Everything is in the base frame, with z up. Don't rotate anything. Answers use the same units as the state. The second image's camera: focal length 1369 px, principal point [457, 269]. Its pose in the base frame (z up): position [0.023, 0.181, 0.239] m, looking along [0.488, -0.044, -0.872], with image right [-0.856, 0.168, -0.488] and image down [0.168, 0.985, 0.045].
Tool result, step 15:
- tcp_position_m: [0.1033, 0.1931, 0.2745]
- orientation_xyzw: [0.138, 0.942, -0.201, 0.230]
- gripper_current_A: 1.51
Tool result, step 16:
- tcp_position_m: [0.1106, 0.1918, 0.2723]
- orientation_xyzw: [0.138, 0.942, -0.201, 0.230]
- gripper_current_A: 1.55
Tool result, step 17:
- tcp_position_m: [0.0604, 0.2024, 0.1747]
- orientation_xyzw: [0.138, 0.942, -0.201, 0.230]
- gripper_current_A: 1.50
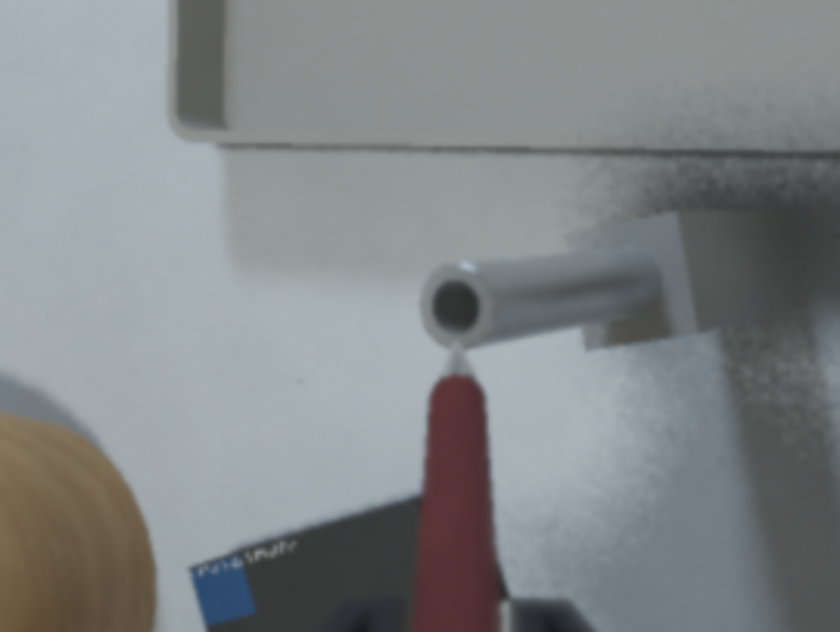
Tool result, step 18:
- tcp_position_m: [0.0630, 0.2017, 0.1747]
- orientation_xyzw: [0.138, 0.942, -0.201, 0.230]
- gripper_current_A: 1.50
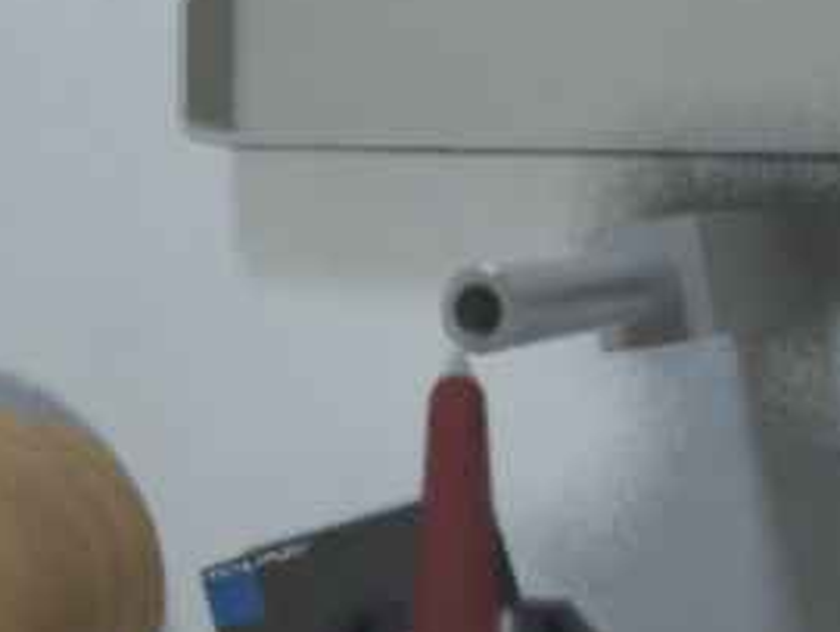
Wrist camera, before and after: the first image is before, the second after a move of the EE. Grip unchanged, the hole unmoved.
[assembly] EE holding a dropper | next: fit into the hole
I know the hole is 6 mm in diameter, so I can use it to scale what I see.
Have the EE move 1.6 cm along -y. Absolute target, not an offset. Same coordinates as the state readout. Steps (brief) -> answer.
Now at [0.0630, 0.2017, 0.1747]
Move by [0.0000, -0.0160, 0.0000]
x: 0.0630 + 0.0000 = 0.0630
y: 0.2017 - 0.0160 = 0.1857
z: 0.1747 + 0.0000 = 0.1747
So: [0.0630, 0.1857, 0.1747]
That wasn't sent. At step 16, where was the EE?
[0.1106, 0.1918, 0.2723]
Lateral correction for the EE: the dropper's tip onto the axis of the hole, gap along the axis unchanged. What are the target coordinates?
[0.0600, 0.1981, 0.1747]
